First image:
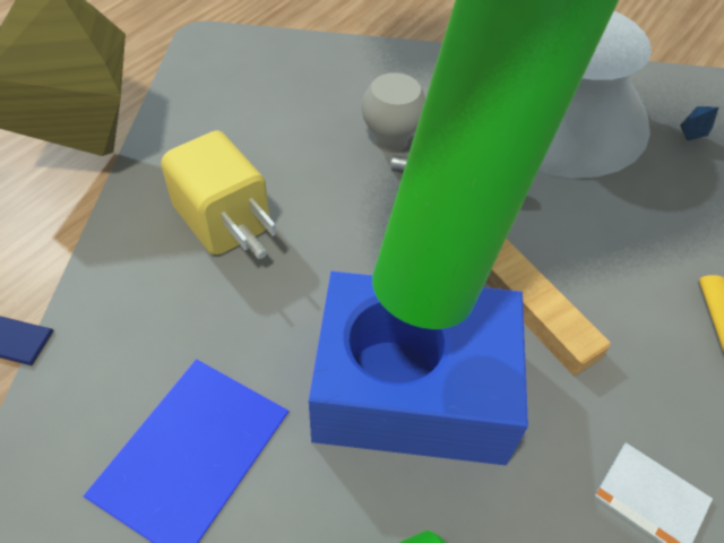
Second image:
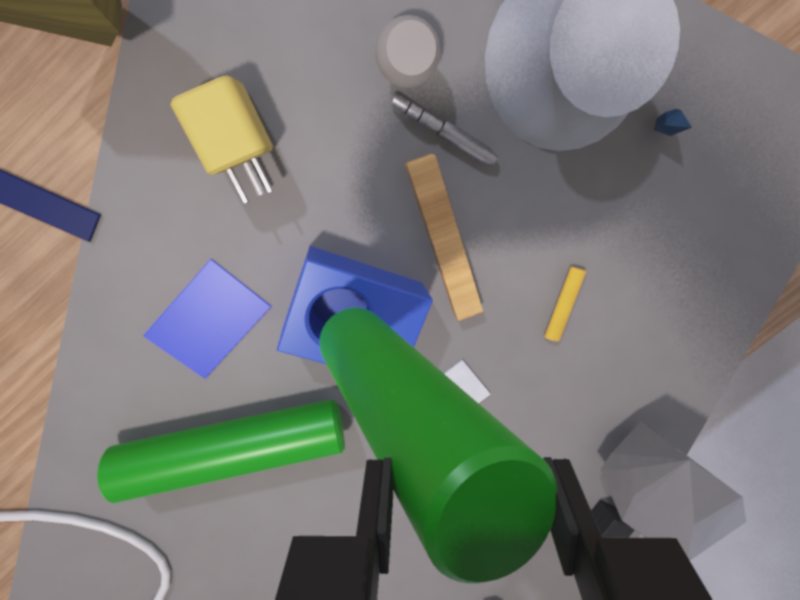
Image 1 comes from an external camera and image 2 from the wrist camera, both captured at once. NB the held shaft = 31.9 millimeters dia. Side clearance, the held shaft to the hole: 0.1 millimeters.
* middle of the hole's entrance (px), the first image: (397, 336)
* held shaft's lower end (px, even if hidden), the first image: (421, 292)
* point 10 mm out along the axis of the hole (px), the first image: (399, 320)
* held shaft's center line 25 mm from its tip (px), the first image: (444, 232)
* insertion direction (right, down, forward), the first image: [-0.03, 0.60, 0.80]
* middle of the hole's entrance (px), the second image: (340, 319)
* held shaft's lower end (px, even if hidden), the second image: (352, 339)
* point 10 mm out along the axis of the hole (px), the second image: (340, 327)
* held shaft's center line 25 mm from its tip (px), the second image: (366, 356)
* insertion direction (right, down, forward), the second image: [-0.13, -0.29, 0.95]
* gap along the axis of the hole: 25.1 mm
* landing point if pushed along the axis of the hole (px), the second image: (351, 320)
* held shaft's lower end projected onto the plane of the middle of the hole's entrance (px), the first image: (413, 335)

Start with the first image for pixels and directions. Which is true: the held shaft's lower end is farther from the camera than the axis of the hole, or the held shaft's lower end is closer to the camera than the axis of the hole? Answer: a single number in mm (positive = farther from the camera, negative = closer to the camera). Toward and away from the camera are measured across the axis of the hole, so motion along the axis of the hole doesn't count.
1.6

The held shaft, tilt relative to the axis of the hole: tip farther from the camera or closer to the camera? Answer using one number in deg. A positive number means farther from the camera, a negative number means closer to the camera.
-9.7

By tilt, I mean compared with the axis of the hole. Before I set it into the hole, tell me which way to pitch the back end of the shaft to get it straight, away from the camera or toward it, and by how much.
Toward the camera by 9.7°

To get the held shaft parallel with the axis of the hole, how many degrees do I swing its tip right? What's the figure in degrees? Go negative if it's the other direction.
7.8

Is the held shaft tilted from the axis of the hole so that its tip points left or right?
left

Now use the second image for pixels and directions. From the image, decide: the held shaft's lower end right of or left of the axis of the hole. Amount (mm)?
5.5 mm right
